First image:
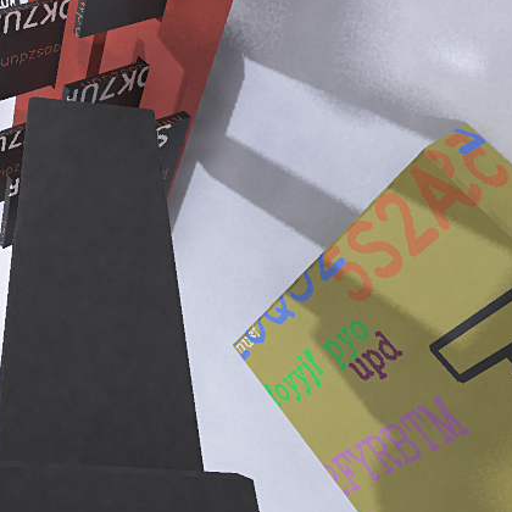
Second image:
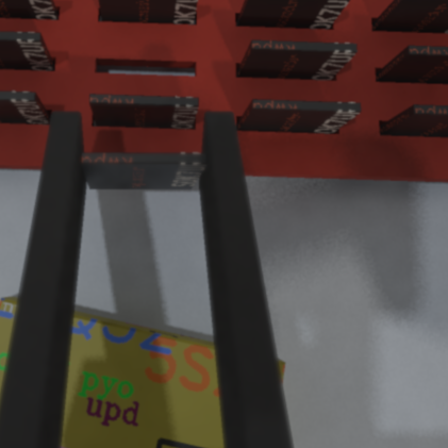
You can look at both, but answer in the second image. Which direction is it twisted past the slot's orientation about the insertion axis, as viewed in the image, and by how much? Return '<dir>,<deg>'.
counterclockwise,2

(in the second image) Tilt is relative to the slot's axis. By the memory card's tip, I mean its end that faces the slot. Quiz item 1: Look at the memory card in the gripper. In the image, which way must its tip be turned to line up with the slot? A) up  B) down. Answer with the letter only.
A

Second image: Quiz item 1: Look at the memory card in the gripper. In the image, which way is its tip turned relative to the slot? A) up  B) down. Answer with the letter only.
B

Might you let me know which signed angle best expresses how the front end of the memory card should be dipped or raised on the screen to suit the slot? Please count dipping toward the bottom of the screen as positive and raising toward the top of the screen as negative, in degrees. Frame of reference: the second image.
-2°

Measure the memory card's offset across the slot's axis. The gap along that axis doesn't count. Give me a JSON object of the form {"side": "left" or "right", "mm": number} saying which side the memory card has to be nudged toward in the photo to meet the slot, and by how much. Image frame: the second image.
{"side": "right", "mm": 1}

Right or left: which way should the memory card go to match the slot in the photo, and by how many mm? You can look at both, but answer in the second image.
Right, 1 mm

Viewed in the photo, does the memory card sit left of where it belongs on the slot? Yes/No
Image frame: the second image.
Yes

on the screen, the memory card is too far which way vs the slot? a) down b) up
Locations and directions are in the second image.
a

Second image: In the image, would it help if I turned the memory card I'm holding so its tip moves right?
Yes

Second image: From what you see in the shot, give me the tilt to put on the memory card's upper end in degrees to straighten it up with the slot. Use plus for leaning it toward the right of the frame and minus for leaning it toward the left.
-2°
